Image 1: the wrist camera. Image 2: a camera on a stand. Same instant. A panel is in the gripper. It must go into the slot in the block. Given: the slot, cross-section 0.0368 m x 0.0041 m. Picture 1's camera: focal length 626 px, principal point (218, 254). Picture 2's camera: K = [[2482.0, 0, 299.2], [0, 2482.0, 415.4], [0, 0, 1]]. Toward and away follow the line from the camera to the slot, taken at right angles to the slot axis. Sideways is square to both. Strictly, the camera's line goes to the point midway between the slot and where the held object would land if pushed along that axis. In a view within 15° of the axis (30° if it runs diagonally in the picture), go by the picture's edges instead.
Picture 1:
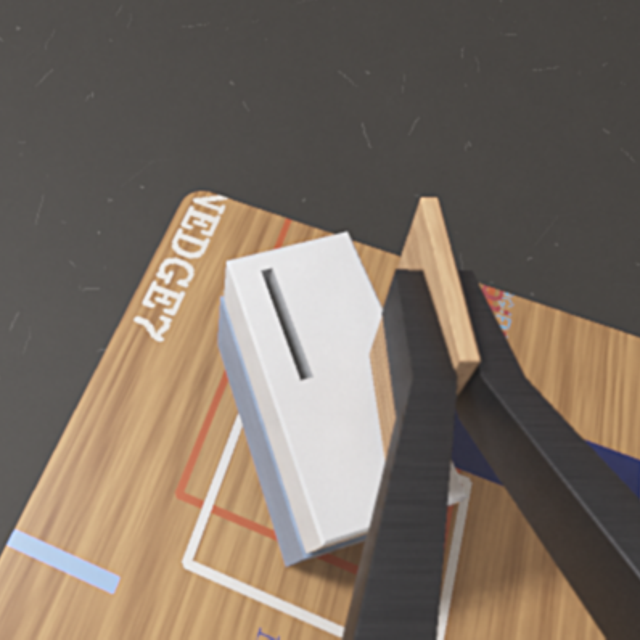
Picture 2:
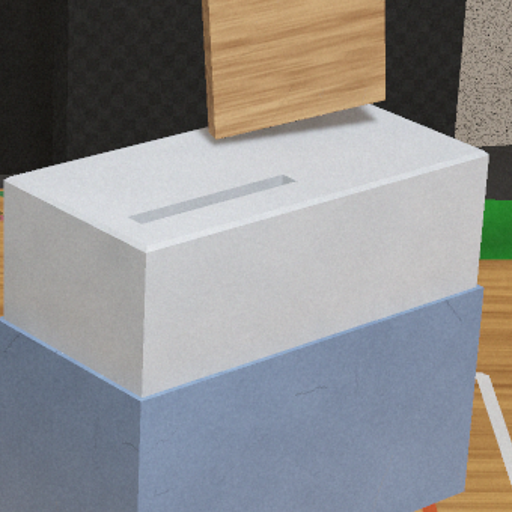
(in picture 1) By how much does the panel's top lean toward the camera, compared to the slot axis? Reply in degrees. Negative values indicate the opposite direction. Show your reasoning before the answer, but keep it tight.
If it were straight, the panel would be seen about 22° from end-on
It's seen about 25° from end-on
Its top leans 25 - 22 = 3° away from the camera, so its bottom points toward the camera
Answer: -3

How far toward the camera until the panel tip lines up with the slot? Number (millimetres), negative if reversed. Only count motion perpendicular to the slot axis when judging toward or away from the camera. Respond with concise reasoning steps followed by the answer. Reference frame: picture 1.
Picture 1: bottom at (383, 414), slot at (285, 321)
Picture 2: bottom at (298, 116), slot at (213, 198)
Let g be the gap along the axis, d the offset away from picture 1's camera, and s the offset to the right in picture 1
s ≈ 35.8 mm
In picture 1 it looks -16.2 mm out along the axis: 0.41 g + 0.89 d - 0.21 s = -16.2
In picture 2 it looks 16.3 mm out along the axis: 0.93 g + 0.04 d + 0.37 s = 16.3
Solving: g = 3.8 mm, d = -11.5 mm
Answer: -11.5

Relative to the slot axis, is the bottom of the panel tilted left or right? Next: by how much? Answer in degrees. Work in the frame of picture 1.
right, 7°

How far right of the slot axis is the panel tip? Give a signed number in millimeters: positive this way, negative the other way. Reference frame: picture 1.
35.8

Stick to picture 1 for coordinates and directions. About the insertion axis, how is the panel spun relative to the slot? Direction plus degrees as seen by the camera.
CW 17°
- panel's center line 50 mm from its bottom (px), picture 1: (425, 320)
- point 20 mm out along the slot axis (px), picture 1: (294, 292)
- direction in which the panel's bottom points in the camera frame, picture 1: [0.04, 0.59, 0.81]
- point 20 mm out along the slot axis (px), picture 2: (218, 92)
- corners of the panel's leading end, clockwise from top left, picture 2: (208, 133), (378, 94), (385, 100), (215, 140)
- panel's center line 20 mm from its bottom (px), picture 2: (295, 20)
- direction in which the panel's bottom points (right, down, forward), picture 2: [0.03, 0.84, 0.54]
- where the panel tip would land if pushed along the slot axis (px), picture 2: (297, 136)
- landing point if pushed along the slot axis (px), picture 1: (379, 417)

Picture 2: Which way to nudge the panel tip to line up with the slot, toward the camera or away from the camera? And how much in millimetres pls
toward, 34.6 mm

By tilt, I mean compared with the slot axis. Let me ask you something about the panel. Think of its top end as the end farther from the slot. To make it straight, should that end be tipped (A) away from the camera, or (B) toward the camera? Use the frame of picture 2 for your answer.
A

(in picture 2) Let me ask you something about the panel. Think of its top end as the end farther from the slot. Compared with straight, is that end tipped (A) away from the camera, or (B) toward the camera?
B
